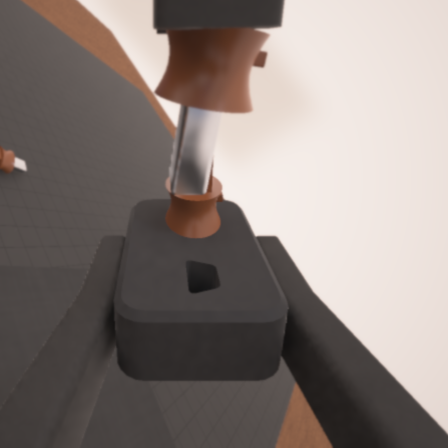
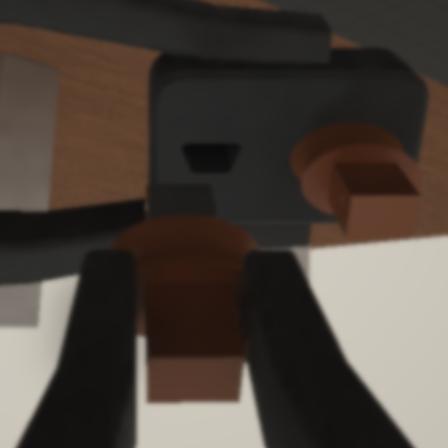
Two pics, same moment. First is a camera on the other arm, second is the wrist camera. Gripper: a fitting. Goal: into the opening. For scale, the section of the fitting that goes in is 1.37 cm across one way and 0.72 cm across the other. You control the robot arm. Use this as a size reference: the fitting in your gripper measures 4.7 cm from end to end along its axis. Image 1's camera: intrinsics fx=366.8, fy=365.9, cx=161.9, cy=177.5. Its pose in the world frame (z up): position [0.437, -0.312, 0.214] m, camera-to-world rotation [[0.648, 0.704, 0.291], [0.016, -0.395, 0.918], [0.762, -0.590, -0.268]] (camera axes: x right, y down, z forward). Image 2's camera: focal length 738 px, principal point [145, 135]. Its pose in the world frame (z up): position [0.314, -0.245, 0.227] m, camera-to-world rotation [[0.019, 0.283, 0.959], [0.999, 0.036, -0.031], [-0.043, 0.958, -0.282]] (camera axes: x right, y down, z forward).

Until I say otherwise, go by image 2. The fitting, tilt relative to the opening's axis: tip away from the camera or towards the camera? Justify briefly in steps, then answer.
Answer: If it were straight, the fitting would be seen about 29° from end-on
It's seen about 37° from end-on
Its tail end leans 37 - 29 = 8° away from the camera, so its tip points towards the camera
Answer: Towards
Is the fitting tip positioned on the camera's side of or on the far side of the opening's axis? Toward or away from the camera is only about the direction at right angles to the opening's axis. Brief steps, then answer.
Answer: Image 2: tip at [178, 196], opening at [210, 158]
Image 1: tip at [186, 184], opening at [202, 275]
Let g be the gap along the axis, d the offset away from image 2's camera, and s the offset to the right in image 2
s ≈ -8.7 mm
In image 2 it looks 6.2 mm out along the axis: 0.45 g + 0.89 d + 0.05 s = 6.2
In image 1 it looks 18.1 mm out along the axis: 0.82 g + 0.17 d + 0.54 s = 18.1
Solving: g = 29.3 mm, d = -7.4 mm
Answer: Camera's side
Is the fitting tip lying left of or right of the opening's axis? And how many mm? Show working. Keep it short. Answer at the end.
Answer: Tip at [178, 196], opening at [210, 158]
Gap along the axis ≈ 29.2 mm
Pushed straight in, it lands at [171, 138]
Its miss has a component of 35.5 px left
Scale that way ≈ 4.11 px/mm
Offset = 35.5 / 4.11 = 8.6 mm
Answer: Left, 8.6 mm
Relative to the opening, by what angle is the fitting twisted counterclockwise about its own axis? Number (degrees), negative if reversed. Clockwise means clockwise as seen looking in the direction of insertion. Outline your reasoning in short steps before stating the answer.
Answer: Across its tip, its midline runs from [147, 197] to [209, 196]
Matched to the opening, that would run from [147, 197] to [209, 196]
So it's rolled about 0°
Answer: 0
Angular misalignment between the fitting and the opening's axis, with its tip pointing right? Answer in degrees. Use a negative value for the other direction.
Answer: 1
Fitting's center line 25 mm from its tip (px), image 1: [209, 60]
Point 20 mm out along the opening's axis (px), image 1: [205, 205]
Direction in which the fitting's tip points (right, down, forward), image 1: [-0.15, 0.93, 0.34]
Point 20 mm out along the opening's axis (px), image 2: [219, 198]
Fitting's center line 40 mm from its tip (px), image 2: [191, 347]
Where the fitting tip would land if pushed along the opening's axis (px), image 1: [183, 300]
